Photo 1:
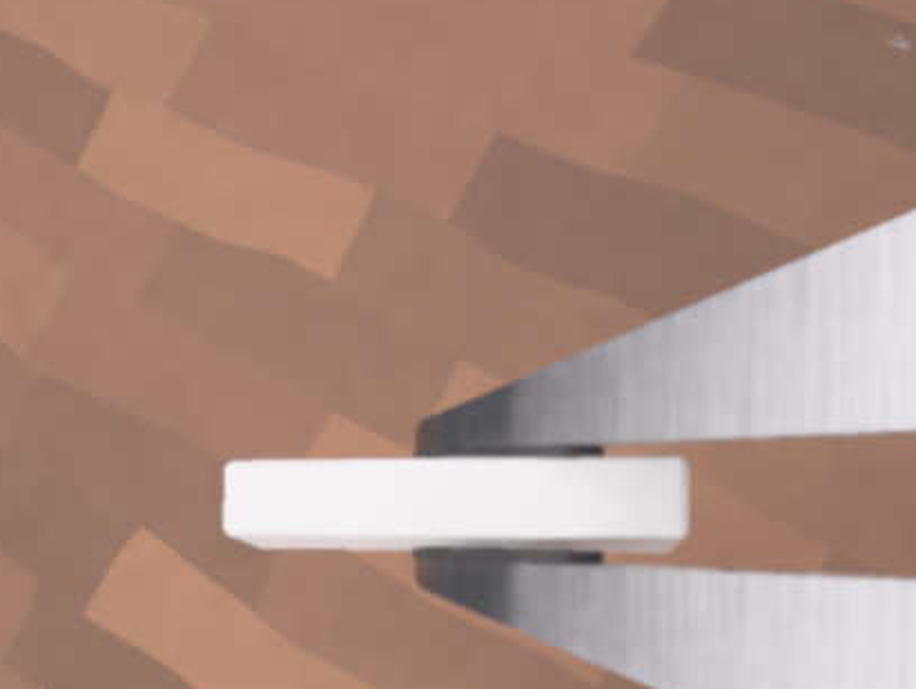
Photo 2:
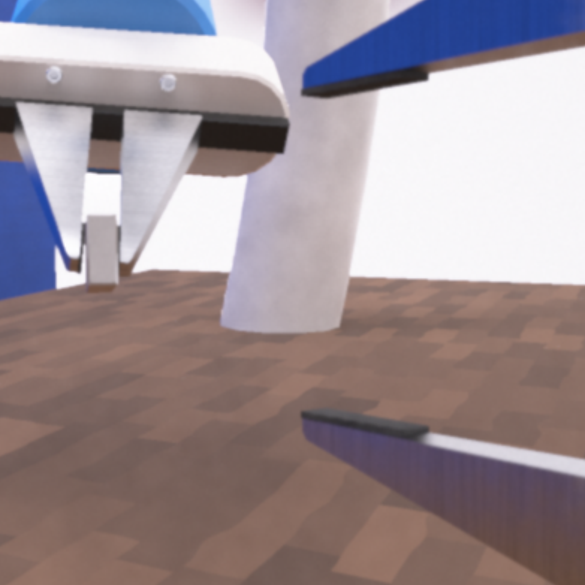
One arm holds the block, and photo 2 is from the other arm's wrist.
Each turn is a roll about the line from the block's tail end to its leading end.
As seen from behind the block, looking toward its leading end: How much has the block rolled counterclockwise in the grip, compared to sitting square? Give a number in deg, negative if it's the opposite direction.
-6

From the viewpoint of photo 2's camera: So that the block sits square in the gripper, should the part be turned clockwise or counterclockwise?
clockwise

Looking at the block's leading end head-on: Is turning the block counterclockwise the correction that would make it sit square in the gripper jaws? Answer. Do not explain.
no

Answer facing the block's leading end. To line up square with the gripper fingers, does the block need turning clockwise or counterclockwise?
clockwise
